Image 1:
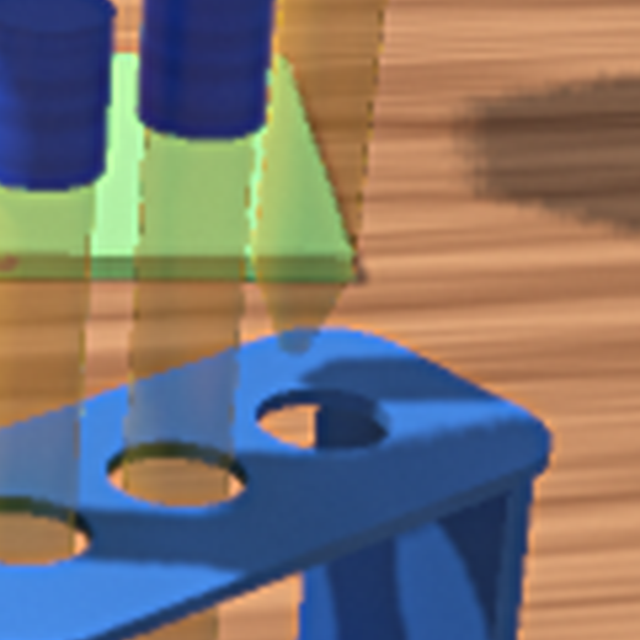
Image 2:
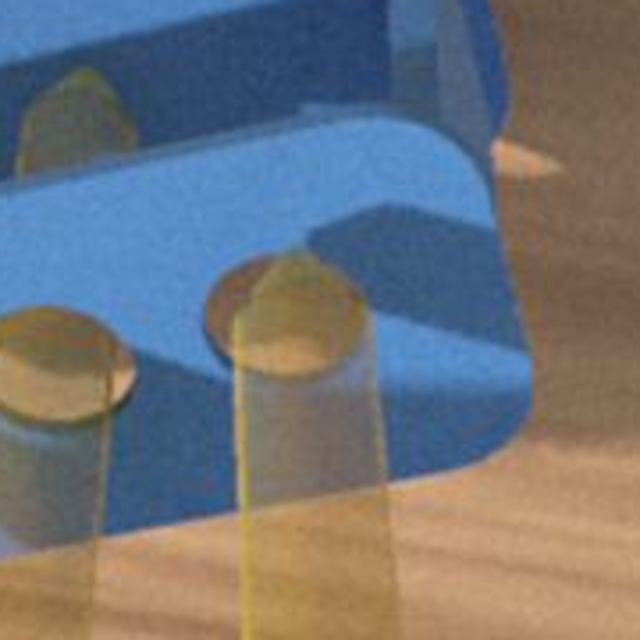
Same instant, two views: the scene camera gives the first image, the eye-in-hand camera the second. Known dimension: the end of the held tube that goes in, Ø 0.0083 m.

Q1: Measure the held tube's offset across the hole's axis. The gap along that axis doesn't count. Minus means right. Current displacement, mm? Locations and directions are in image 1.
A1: 3.0 mm
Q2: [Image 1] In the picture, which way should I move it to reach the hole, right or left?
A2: right
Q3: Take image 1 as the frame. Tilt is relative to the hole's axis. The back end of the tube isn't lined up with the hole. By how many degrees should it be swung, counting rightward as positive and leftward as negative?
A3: -2°
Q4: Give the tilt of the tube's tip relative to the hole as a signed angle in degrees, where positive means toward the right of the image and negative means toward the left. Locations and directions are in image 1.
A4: -2°
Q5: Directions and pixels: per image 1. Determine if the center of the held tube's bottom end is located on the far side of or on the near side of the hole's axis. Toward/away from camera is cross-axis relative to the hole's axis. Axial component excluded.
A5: far side
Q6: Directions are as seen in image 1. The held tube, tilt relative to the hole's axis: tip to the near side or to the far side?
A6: near side
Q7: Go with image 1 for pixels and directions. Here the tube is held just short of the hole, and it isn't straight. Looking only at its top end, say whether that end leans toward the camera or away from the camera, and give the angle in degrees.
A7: Away from the camera, 3°
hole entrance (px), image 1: (324, 419)
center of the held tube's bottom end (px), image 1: (292, 350)
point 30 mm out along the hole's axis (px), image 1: (353, 72)
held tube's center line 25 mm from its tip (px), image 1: (326, 60)
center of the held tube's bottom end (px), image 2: (297, 259)
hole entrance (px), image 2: (286, 322)
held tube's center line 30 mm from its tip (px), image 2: (320, 596)
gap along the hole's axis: 2.7 mm
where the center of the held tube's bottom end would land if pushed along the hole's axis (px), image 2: (297, 232)
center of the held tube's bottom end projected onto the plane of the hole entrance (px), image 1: (290, 380)
